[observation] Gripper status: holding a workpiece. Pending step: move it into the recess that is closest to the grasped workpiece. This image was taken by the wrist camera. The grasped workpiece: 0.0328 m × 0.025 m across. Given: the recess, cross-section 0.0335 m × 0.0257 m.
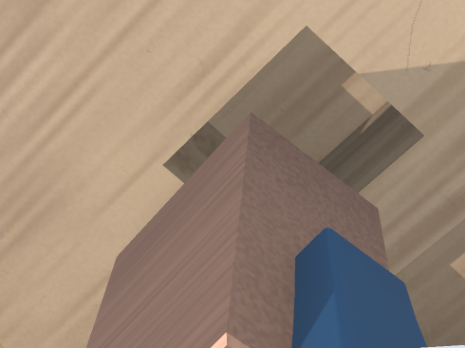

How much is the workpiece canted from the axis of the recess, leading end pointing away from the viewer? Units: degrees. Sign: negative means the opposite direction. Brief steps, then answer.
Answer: If it were straight, the workpiece would be seen about 33° from end-on
It's seen about 34° from end-on
Its back end leans 34 - 33 = 1° away from the viewer, so its leading end points toward the viewer
=> -1

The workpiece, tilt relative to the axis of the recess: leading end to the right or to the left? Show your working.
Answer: Leading end at (245, 230)
20 mm back along its center line: (237, 315)
If it were straight, that would be at (228, 313)
The difference has a component of 9.6 px to the right
At about 7.58 px/mm, that's 9.6 / 7.58 = 1.3 mm
Its back end leans asin(1.3 / 20) = 4° that way, so its leading end points to the left
=> left

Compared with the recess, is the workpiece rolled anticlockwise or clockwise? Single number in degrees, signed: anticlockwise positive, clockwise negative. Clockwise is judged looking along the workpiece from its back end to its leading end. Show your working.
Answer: Across its leading end, its midline runs from (185, 187) to (304, 272)
Matched to the recess, that would run from (187, 184) to (301, 274)
So it's rolled about 3° anticlockwise
=> 3

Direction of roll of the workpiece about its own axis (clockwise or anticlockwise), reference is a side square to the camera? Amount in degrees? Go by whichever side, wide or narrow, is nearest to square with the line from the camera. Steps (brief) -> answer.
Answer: Across its leading end, its midline runs from (185, 187) to (304, 272)
Square to the camera, that would run from (168, 223) to (322, 237)
So it's rolled about 35° clockwise
=> clockwise, 35°

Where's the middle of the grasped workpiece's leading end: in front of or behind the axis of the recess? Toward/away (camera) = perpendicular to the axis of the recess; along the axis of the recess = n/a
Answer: behind

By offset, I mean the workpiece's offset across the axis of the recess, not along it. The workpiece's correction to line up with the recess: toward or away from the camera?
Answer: Toward
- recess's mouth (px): (291, 150)
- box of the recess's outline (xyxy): [162, 25, 424, 262]
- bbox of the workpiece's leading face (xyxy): [123, 115, 371, 333]
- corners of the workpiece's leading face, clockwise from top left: (251, 115), (371, 206), (240, 333), (123, 253)
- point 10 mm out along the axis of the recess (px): (287, 181)
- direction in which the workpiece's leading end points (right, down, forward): [0.00, -0.37, 0.93]
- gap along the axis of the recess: 8.0 mm
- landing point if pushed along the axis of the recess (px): (251, 203)
